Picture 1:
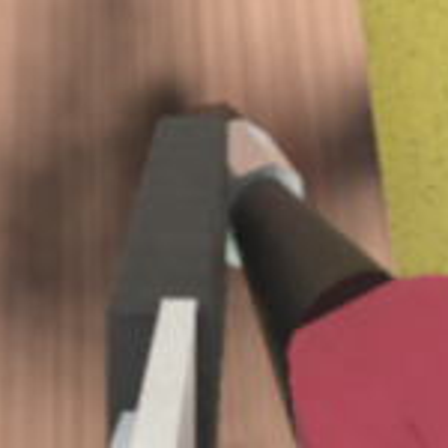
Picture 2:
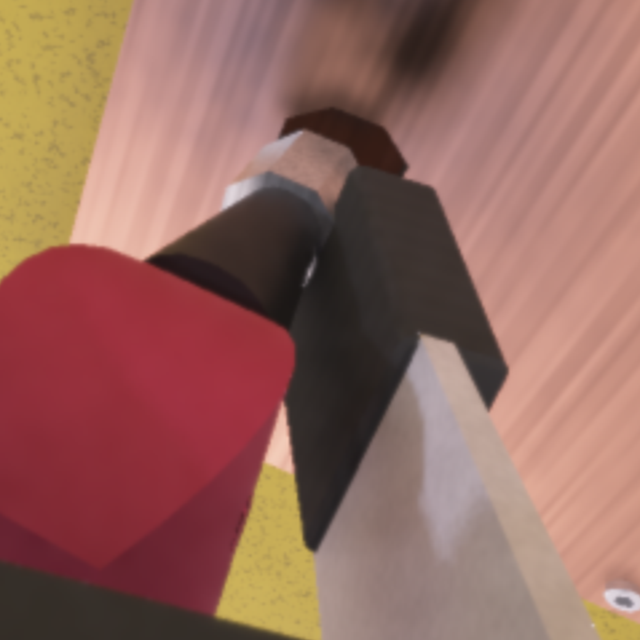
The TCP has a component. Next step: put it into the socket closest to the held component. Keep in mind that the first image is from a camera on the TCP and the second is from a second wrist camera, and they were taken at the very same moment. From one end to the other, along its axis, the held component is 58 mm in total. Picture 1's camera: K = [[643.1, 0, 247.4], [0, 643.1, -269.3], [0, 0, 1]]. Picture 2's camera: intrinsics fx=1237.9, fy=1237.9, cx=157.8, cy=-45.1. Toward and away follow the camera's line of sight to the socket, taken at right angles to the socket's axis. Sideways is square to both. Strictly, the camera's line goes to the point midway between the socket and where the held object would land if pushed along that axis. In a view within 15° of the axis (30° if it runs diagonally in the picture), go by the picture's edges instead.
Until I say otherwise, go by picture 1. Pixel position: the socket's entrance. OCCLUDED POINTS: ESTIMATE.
(211, 156)
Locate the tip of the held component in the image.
(228, 164)
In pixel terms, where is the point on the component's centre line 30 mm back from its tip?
(348, 356)
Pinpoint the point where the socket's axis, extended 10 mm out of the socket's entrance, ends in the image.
(221, 177)
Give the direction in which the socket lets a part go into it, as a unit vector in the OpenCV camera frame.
[-0.18, 0.35, 0.92]
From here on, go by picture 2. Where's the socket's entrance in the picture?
(339, 159)
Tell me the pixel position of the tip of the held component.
(313, 186)
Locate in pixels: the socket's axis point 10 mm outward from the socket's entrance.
(317, 232)
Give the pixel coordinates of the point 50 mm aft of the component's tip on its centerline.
(69, 506)
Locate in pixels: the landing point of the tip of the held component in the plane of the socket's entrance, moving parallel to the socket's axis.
(323, 152)
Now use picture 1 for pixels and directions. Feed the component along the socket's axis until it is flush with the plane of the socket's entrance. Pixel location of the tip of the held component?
(223, 155)
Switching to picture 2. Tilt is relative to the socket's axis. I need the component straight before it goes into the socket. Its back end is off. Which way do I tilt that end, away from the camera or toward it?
Away from the camera.
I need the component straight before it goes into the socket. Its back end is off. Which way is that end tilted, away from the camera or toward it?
Toward the camera.
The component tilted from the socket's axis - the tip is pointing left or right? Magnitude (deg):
right, 10 degrees
